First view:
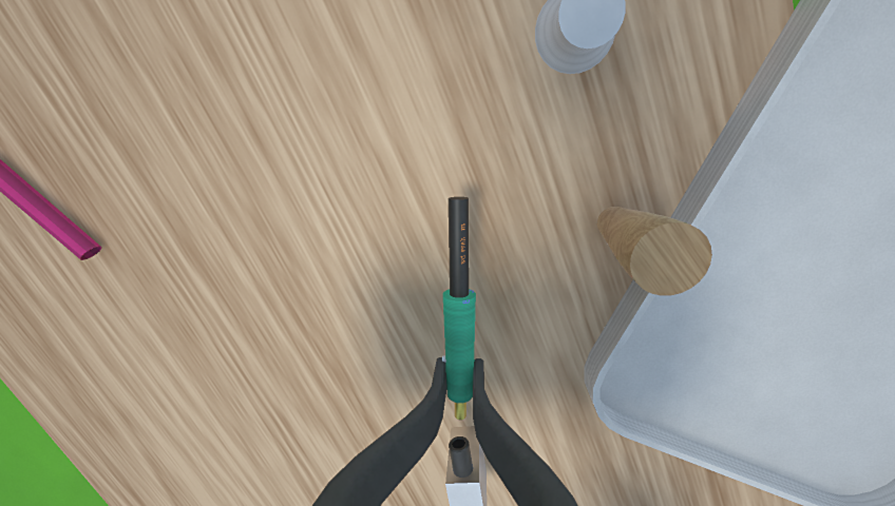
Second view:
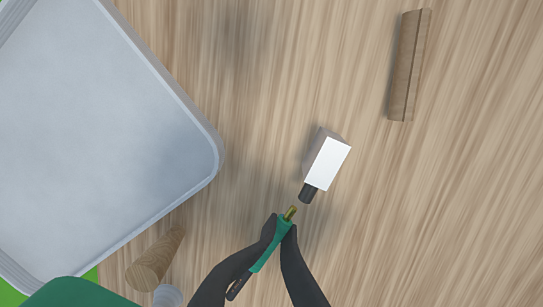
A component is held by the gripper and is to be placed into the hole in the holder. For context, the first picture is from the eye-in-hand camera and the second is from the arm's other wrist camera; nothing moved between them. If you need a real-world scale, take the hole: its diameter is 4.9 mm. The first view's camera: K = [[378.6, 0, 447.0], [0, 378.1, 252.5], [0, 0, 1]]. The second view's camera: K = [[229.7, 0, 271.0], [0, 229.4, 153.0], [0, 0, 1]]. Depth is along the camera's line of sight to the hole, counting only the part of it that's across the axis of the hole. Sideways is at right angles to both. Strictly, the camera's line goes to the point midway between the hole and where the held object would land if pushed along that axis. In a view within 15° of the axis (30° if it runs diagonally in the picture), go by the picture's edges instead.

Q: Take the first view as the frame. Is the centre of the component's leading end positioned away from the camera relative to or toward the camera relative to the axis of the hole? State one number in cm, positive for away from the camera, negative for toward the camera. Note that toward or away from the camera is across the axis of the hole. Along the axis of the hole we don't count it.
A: +0.40
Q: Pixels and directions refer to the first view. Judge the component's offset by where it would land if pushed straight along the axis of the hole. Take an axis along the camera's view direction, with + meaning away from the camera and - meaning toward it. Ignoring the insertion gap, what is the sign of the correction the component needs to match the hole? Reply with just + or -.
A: -
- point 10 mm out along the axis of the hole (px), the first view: [454, 422]
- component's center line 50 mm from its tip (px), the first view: [459, 297]
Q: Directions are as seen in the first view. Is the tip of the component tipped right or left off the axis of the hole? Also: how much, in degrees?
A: left, 7°
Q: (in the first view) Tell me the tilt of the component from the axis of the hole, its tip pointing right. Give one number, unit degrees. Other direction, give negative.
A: -7
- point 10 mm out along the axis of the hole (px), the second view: [296, 214]
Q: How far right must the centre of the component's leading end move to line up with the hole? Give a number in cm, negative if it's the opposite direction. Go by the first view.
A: -0.24
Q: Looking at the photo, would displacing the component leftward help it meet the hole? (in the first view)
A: Yes
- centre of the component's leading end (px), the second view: [294, 207]
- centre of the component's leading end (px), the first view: [460, 416]
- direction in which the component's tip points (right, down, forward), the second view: [0.51, -0.81, -0.30]
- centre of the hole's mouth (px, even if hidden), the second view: [303, 200]
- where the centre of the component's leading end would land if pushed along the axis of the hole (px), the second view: [300, 195]
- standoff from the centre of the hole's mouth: 0.89 cm
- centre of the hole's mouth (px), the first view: [458, 443]
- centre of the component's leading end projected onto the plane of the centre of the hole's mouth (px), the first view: [463, 434]
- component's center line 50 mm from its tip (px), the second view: [253, 263]
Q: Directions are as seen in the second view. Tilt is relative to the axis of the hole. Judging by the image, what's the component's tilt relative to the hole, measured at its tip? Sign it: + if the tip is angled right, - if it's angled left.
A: 7°
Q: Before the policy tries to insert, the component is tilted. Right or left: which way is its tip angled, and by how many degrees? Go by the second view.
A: Right, 7 degrees
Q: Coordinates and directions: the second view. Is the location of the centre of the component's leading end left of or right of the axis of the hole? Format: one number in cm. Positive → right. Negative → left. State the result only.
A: -0.28
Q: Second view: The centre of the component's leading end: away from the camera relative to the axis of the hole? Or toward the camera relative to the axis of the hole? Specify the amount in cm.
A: away, 0.38 cm
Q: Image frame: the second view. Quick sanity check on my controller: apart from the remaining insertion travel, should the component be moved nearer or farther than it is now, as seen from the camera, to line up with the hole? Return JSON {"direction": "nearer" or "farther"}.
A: {"direction": "nearer"}
